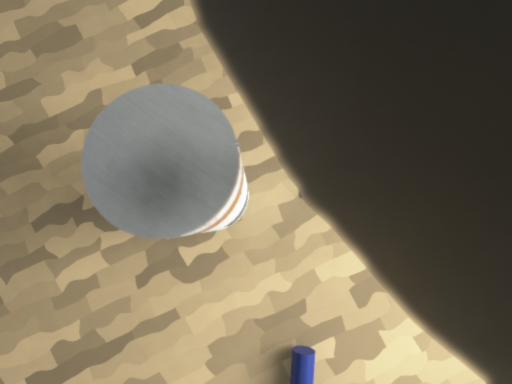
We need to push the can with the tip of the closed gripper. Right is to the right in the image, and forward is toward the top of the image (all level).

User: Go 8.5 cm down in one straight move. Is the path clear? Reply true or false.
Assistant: true
